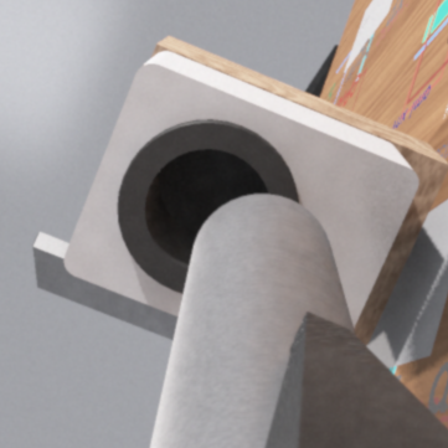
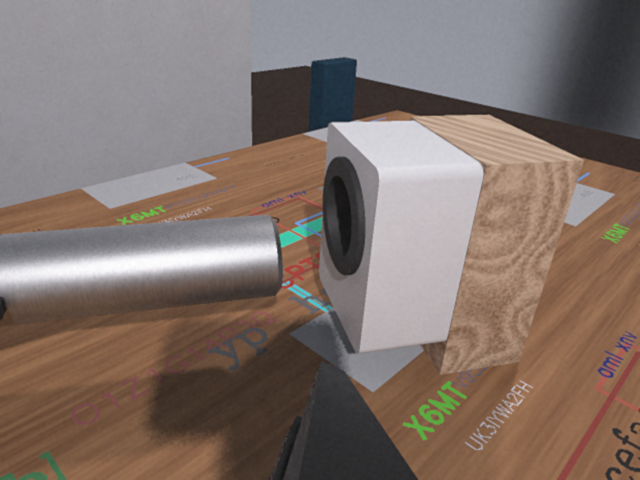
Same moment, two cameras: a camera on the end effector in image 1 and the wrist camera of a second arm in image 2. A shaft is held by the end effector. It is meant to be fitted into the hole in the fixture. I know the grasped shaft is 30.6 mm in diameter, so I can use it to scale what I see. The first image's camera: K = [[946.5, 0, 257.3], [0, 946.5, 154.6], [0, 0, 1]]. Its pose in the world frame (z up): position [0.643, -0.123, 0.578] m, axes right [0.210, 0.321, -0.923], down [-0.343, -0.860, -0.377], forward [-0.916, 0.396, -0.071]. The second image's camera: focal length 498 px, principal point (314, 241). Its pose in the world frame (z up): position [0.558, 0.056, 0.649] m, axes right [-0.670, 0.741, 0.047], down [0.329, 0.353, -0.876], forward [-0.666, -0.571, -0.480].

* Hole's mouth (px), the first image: (208, 211)
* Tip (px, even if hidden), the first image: (262, 259)
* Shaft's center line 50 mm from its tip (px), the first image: (264, 348)
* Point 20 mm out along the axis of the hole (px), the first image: (203, 233)
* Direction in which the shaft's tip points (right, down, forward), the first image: [0.00, -0.19, 0.98]
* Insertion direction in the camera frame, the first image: [0.00, -0.18, 0.98]
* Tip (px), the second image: (276, 254)
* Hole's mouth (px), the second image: (338, 216)
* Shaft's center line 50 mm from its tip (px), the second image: (136, 267)
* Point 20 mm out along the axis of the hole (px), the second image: (286, 220)
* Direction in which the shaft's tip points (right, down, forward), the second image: [0.97, -0.09, 0.24]
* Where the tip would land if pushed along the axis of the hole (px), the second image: (336, 249)
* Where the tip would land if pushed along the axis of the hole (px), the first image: (261, 231)
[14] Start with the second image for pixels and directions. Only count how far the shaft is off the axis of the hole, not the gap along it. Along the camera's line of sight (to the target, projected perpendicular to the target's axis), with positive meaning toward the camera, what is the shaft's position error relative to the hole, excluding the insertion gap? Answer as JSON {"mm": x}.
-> {"mm": -6.4}
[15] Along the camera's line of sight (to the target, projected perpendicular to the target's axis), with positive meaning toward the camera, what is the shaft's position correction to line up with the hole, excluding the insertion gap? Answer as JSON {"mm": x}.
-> {"mm": 6.4}
